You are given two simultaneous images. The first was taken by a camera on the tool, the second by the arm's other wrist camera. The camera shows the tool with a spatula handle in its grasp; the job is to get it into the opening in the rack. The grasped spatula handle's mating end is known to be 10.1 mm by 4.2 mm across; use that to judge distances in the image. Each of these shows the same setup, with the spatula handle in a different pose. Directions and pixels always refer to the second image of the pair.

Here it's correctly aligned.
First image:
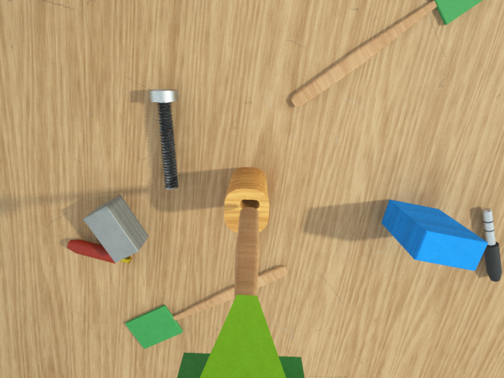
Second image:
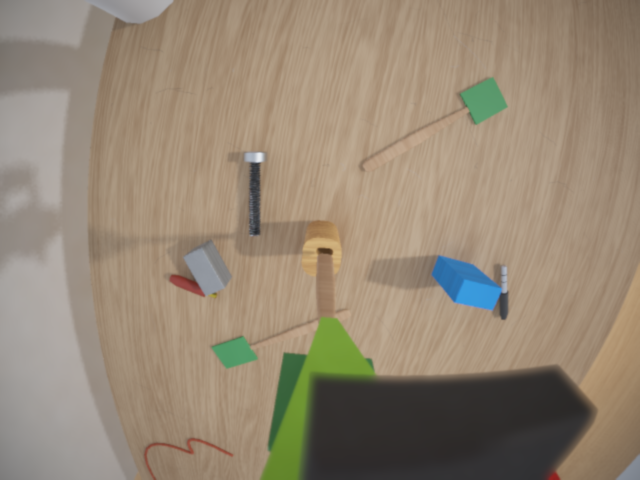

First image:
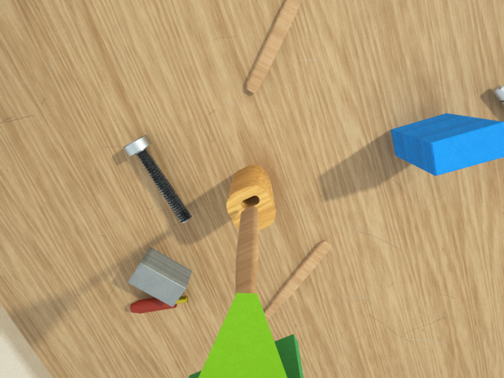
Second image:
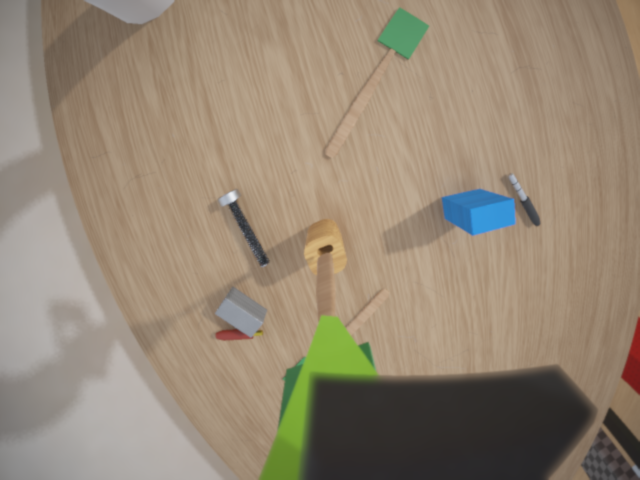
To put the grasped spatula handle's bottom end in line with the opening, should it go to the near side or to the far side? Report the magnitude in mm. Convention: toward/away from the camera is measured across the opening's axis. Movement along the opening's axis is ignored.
near side, 0.6 mm
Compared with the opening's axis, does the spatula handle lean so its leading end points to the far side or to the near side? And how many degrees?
0°
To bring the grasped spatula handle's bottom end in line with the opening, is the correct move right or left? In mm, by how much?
right, 0.4 mm
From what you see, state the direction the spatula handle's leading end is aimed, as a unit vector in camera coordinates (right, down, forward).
[0.00, -0.28, 0.96]

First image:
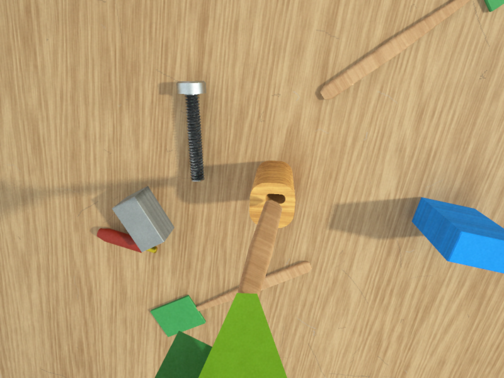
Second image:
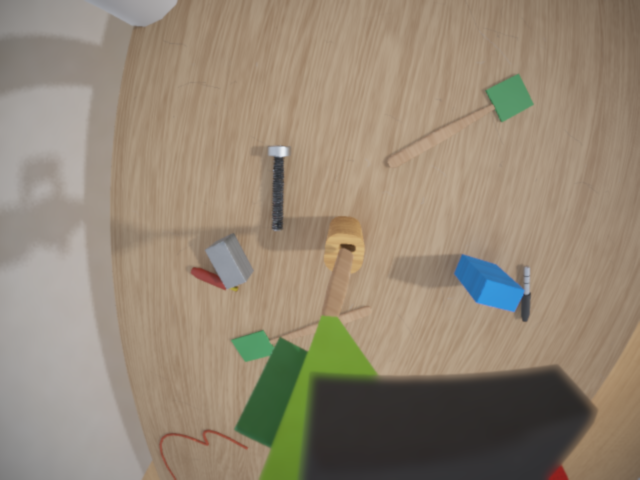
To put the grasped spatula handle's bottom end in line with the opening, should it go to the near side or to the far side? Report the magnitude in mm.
far side, 0.1 mm
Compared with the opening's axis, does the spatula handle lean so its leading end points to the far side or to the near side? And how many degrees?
near side, 1°
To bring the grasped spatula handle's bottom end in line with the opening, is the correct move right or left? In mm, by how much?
right, 0.4 mm
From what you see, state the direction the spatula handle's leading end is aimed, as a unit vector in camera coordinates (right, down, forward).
[0.17, -0.31, 0.94]
